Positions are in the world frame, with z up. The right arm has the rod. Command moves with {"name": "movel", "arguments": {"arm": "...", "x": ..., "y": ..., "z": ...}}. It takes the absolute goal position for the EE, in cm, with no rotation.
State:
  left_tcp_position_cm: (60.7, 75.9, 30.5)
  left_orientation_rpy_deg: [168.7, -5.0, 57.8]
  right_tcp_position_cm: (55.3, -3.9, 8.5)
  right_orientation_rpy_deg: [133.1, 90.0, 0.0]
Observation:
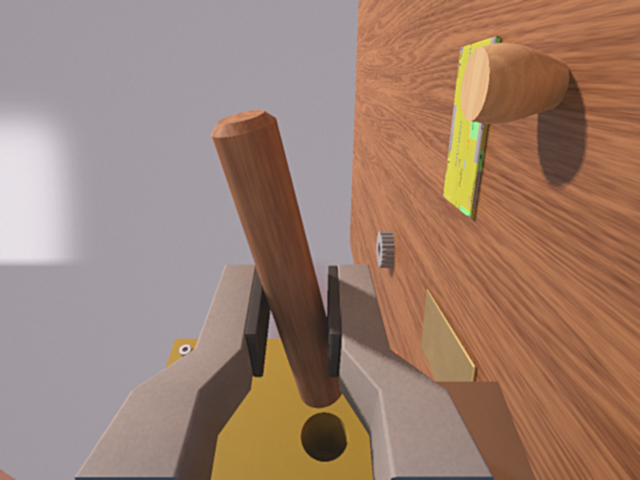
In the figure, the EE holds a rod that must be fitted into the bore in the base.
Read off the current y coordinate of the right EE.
-3.9
